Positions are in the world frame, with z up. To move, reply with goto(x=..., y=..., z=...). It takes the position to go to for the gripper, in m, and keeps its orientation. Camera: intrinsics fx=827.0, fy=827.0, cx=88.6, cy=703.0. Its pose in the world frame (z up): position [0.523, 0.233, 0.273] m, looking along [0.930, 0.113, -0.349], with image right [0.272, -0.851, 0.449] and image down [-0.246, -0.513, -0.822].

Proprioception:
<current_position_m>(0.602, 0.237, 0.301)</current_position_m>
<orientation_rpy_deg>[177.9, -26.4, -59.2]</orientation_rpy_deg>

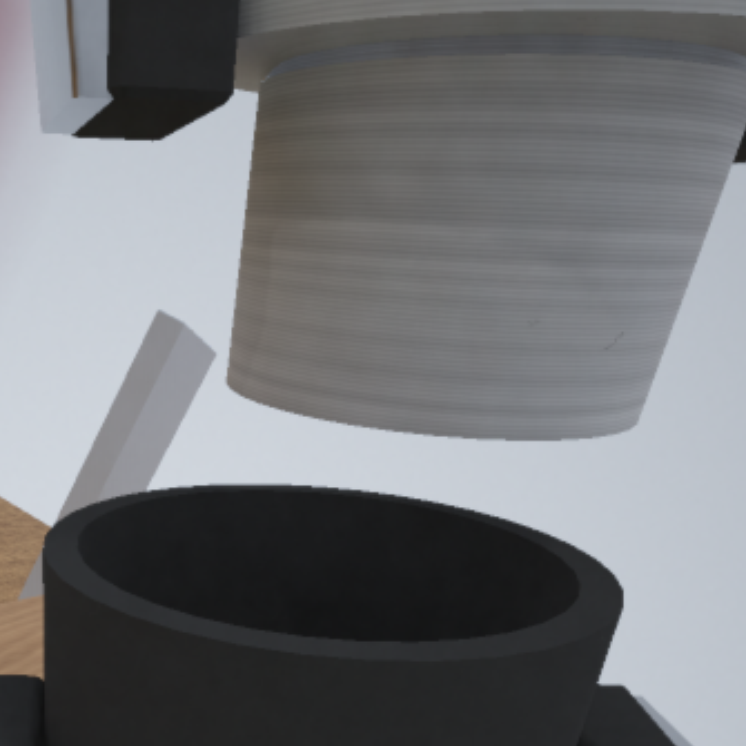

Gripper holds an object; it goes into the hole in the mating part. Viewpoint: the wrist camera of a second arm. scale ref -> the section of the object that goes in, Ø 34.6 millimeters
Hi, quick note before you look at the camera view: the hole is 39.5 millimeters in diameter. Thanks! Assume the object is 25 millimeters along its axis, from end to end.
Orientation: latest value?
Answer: [177.9, -26.4, -59.2]
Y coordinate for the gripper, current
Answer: 0.237
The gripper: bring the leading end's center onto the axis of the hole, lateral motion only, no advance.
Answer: goto(x=0.588, y=0.242, z=0.295)
